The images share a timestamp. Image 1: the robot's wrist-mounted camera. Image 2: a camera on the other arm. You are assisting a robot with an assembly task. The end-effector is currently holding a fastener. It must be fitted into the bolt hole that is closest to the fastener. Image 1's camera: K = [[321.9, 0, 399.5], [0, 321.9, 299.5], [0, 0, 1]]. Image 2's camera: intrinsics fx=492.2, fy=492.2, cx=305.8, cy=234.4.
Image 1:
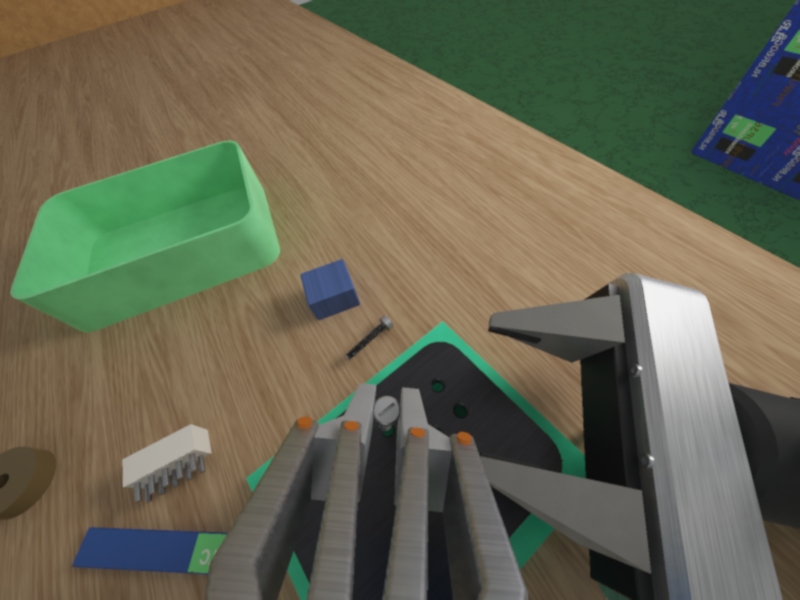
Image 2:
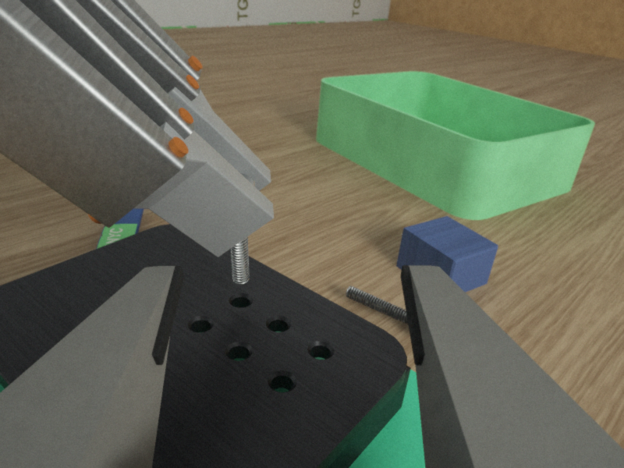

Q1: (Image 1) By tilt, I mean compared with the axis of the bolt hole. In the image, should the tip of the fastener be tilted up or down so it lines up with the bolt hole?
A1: down

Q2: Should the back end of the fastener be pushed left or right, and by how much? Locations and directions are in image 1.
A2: Left, 9°

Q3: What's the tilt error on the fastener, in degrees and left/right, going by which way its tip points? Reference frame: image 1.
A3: 9° left
